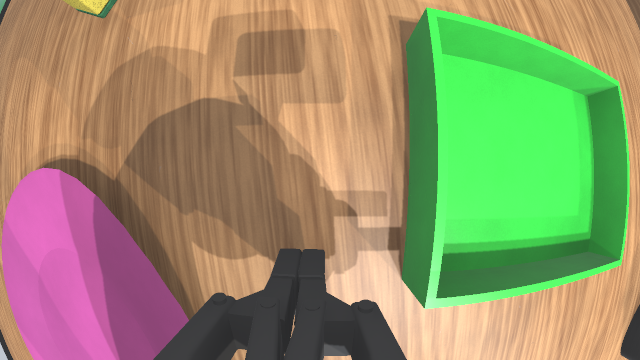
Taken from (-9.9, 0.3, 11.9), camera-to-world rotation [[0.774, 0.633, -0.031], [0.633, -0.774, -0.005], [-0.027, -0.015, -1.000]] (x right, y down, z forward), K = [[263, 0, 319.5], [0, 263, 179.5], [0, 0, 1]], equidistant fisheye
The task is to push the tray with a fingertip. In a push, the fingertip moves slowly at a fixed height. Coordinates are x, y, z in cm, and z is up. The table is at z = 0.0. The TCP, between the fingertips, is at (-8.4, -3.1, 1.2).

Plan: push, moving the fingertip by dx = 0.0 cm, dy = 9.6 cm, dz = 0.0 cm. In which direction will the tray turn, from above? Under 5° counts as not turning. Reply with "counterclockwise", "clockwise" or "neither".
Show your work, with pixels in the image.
The push goes from (302, 267) to (438, 98).
In the image, it goes mostly up.
The center of mass is at (540, 164).
The push's line passes left of the center of mass.
Pushing up, left of the center of mass, turns it clockwise.
Answer: clockwise
